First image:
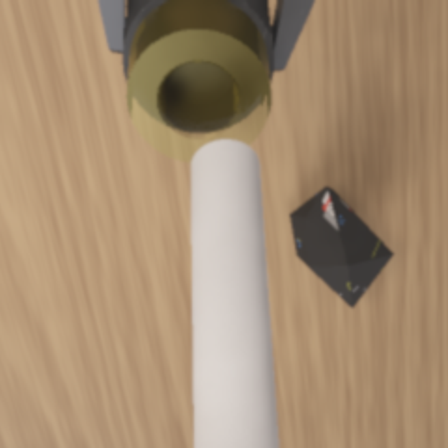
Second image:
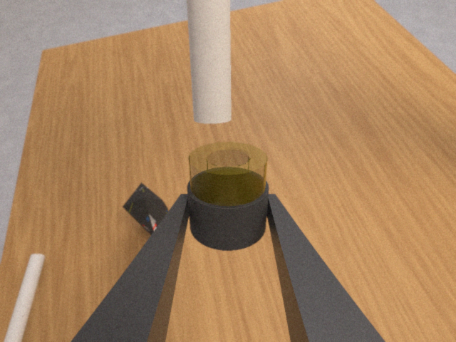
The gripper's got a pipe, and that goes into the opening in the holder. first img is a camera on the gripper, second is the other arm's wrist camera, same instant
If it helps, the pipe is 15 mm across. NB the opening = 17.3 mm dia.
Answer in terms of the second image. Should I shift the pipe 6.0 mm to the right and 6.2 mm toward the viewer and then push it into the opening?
No. Swing the pipe's rear end 6° toward the viewer, pivoting on its tip. Then make that move, and push it straight in.
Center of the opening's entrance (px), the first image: (199, 101)
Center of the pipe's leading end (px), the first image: (225, 167)
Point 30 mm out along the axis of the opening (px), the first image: (200, 193)
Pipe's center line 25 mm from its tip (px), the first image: (229, 257)
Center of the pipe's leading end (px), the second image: (212, 119)
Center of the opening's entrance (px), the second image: (227, 156)
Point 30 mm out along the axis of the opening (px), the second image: (228, 79)
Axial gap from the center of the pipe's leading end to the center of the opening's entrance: 13.3 mm
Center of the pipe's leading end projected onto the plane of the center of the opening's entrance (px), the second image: (213, 150)
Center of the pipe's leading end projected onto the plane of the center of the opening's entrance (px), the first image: (223, 129)

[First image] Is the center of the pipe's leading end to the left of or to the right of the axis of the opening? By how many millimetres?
Right, 5.3 mm

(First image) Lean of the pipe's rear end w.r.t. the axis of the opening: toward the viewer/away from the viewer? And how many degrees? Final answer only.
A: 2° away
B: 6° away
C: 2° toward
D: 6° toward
B

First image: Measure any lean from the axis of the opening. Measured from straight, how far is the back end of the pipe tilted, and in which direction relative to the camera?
6°, away from the camera
